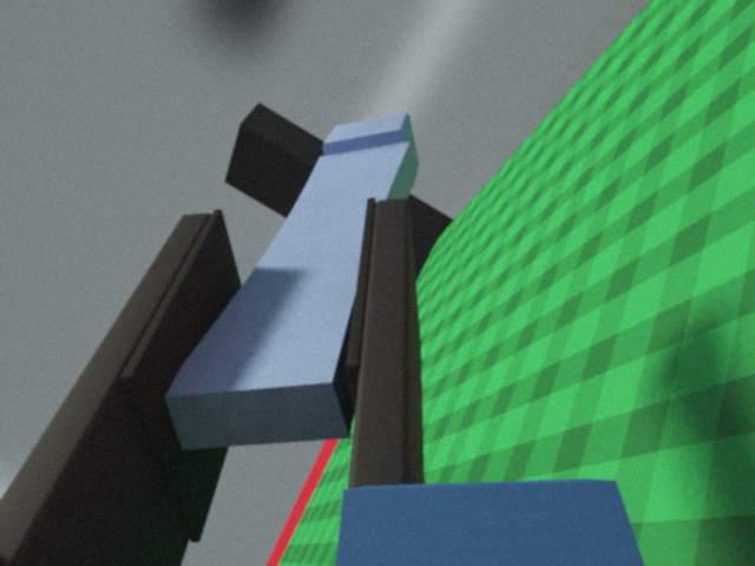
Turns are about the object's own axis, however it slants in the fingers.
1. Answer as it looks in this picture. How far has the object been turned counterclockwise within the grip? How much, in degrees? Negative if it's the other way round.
+7
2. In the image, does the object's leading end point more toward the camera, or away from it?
away
